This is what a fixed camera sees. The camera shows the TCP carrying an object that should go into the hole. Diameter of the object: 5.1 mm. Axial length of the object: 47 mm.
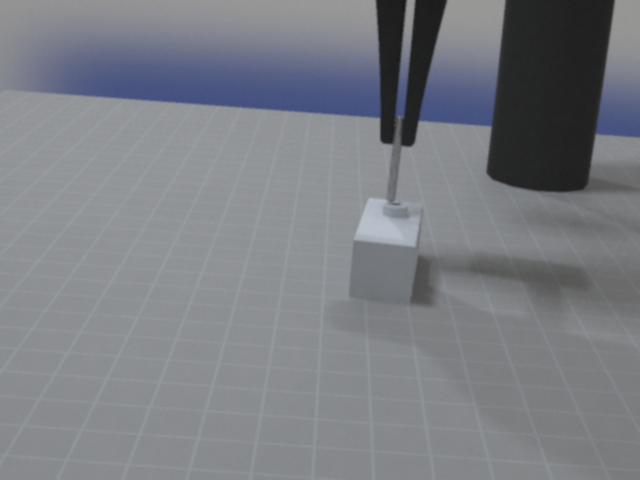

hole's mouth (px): [395, 204]
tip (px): [390, 201]
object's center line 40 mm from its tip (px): [399, 129]
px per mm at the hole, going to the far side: 0.5
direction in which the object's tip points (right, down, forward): [-0.11, 0.97, 0.21]
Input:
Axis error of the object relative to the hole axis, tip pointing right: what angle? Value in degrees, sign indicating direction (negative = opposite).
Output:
-1.3
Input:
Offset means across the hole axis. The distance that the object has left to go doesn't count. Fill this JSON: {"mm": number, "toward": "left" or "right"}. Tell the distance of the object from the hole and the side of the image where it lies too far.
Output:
{"mm": 3, "toward": "left"}
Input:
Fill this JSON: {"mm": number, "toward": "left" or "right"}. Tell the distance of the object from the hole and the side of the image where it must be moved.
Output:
{"mm": 3, "toward": "right"}
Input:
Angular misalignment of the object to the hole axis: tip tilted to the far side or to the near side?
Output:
near side
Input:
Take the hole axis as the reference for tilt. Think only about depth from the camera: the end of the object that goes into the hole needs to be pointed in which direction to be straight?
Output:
Away from the camera
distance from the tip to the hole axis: 3 mm
